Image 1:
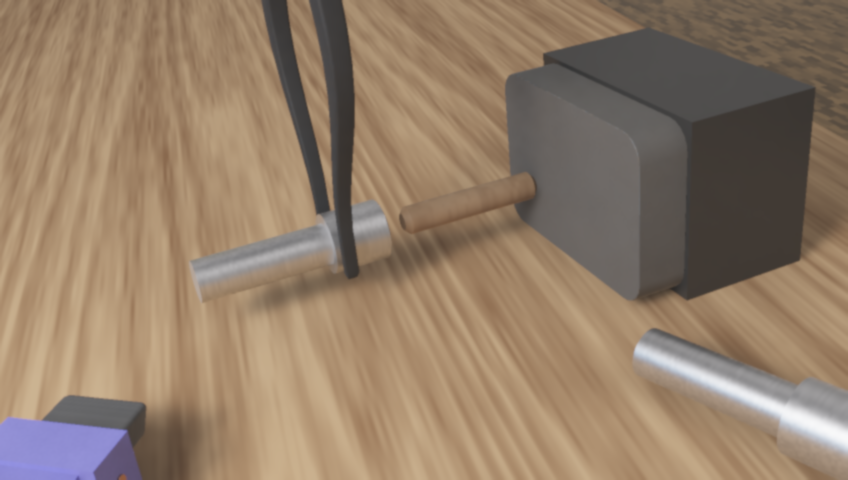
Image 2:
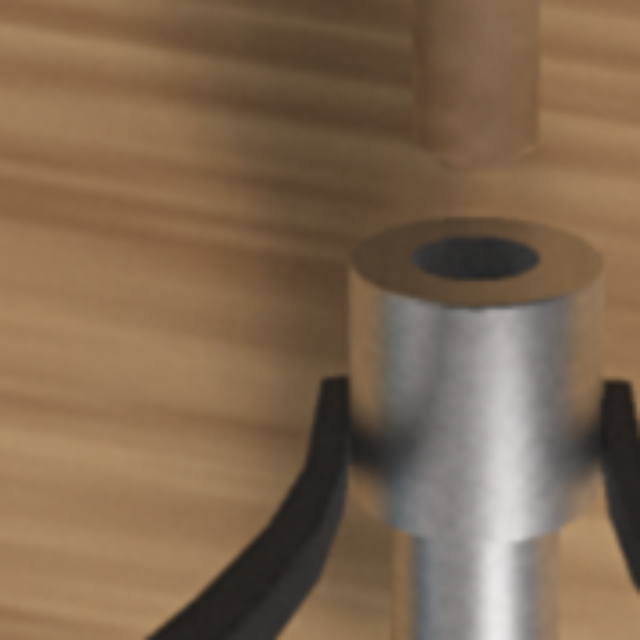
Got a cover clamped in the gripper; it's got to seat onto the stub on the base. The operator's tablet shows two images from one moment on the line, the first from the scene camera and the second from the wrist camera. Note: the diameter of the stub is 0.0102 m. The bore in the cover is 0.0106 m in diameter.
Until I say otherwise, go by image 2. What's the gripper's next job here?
It's lined up and straight, so slide it straight on.
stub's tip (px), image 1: [402, 221]
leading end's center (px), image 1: [380, 228]
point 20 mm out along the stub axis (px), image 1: [349, 237]
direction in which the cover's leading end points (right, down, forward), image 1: [0.91, -0.27, 0.32]
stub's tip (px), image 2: [475, 161]
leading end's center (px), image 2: [475, 257]
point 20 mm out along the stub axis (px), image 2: [475, 388]
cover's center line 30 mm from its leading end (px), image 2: [475, 584]
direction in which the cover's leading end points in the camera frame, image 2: [-0.01, -0.97, -0.25]
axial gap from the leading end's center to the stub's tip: 8 mm
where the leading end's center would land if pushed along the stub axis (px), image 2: [475, 161]
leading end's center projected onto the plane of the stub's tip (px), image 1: [402, 221]
